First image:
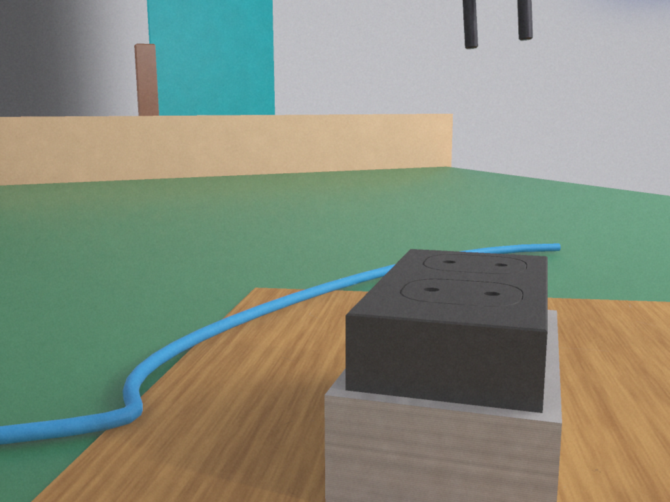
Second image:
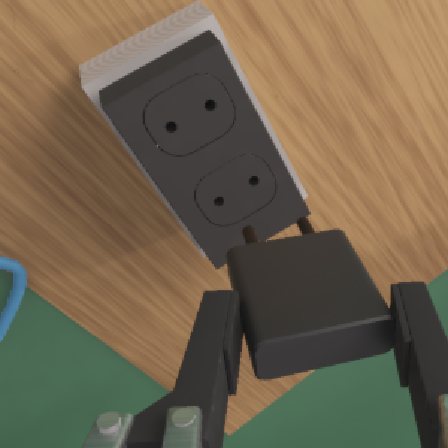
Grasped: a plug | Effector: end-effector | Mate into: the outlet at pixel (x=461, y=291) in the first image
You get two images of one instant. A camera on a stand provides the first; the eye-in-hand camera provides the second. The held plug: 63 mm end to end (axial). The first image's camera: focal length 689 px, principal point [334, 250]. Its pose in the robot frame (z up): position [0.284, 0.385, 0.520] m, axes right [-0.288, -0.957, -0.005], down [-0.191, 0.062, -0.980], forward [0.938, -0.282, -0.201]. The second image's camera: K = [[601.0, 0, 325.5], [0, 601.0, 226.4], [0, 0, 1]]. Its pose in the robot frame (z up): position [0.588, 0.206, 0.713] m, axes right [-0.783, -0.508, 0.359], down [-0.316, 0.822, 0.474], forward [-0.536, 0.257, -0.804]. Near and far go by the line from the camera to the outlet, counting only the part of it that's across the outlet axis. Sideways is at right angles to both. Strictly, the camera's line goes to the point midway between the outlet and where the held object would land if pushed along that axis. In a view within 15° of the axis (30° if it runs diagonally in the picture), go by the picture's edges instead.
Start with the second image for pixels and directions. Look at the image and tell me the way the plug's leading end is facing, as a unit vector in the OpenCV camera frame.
[-0.28, -0.51, 0.81]
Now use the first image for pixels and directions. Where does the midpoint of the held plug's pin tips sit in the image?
[497, 44]
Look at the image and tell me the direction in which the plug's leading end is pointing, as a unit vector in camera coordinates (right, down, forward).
[0.08, 0.98, 0.17]
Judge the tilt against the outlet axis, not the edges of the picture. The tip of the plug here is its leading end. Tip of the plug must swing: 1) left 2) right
1
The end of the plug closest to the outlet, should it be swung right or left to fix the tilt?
It should be swung left.
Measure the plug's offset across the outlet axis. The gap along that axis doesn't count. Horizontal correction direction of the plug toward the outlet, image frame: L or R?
L
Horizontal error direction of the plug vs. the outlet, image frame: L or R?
R
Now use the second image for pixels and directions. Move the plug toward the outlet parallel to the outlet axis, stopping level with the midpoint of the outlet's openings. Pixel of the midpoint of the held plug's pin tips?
[225, 144]
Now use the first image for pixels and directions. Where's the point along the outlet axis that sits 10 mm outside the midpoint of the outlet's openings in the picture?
[462, 260]
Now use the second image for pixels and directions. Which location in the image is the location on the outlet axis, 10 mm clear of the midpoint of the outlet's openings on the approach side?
[241, 200]
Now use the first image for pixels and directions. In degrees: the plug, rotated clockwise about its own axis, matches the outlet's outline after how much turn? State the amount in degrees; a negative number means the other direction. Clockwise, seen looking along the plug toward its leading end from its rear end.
-22
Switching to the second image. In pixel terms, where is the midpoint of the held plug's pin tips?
[275, 225]
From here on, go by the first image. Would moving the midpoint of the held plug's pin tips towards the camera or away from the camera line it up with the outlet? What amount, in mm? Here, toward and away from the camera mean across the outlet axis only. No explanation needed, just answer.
Towards, 22.9 mm
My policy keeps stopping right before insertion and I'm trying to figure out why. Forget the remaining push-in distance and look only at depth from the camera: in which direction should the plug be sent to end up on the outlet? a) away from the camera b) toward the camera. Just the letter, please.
b
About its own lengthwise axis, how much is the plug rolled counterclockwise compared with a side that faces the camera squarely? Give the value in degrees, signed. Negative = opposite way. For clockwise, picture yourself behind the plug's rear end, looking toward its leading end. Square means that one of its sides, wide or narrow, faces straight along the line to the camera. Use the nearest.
-26
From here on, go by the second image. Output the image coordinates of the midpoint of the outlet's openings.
[236, 191]
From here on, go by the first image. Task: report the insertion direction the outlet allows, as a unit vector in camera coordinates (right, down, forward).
[0.00, 0.98, 0.20]
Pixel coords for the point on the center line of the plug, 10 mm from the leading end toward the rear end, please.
[496, 12]
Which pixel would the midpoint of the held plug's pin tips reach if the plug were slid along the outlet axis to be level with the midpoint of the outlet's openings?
[488, 276]
